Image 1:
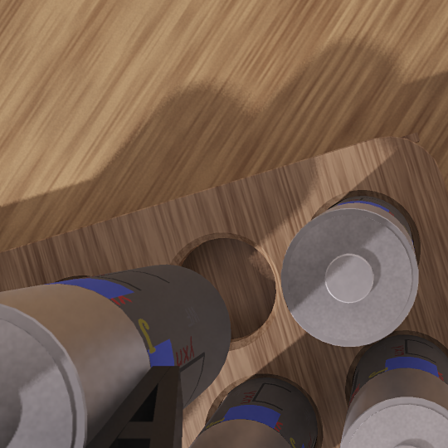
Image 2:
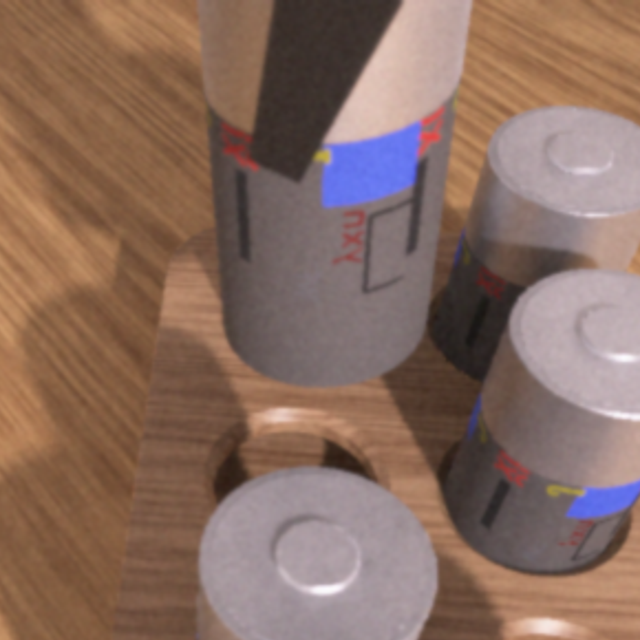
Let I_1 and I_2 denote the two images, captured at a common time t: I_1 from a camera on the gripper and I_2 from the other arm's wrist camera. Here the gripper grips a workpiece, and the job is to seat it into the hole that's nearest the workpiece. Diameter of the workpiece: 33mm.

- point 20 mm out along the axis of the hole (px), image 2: (306, 415)
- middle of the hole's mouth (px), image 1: (221, 291)

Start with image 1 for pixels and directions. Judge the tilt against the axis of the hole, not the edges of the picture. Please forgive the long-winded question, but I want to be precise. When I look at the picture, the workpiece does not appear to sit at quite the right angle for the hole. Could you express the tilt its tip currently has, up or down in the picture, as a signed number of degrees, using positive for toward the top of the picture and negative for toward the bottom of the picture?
-6°

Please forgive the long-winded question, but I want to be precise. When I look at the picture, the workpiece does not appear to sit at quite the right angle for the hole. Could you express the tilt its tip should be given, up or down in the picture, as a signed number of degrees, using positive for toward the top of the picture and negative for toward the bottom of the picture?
+6°
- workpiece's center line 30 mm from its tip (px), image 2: (327, 155)
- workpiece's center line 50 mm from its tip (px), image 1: (13, 406)
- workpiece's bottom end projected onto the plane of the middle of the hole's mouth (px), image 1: (222, 291)
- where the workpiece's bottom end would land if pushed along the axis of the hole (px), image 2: (296, 477)
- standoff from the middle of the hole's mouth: 44.7 mm
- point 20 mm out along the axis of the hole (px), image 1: (198, 308)
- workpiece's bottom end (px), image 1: (161, 335)
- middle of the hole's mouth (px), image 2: (296, 478)
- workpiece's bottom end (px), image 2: (322, 317)

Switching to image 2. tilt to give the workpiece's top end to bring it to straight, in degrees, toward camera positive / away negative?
+2°

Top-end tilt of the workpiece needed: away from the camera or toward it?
The top end needs tilting 2° toward the camera.
